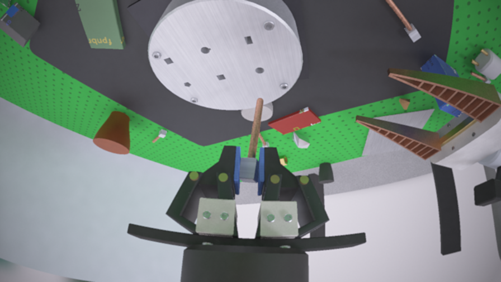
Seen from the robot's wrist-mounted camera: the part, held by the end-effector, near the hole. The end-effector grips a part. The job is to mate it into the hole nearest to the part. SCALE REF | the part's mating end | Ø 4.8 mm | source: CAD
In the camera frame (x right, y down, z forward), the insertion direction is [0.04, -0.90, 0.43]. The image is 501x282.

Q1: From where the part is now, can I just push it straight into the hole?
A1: Not yet. Swing the part's back end 7° right, pivoting on its tip. Shift the part 3.7 mm towards the camera. Then push it straight in.
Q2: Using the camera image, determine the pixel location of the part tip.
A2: [260, 98]
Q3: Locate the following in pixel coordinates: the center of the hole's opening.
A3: [259, 70]
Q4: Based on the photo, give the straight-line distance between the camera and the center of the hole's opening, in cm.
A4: 15.6 cm
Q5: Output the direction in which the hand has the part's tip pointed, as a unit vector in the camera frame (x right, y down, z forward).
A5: [0.16, -0.89, 0.42]
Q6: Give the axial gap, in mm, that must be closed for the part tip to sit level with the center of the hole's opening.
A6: 23.2 mm
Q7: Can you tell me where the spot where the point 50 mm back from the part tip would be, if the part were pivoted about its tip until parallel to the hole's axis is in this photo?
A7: [259, 169]
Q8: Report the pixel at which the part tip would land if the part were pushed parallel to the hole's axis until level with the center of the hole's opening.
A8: [260, 73]
